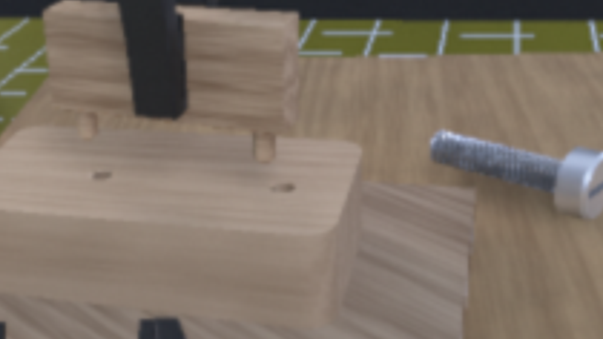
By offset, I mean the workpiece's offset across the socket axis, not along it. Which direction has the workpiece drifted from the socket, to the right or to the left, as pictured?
It has drifted to the left.
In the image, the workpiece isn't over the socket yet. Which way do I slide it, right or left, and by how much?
Right, 3.3 mm
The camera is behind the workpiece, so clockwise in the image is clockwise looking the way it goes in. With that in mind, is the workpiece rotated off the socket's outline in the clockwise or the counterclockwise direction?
It's rotated off in the clockwise direction.
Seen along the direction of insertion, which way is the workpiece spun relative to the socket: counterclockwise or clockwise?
It's spun clockwise.
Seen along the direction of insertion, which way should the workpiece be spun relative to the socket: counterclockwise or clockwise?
It should be spun counterclockwise.
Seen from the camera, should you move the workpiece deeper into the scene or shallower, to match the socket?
Deeper
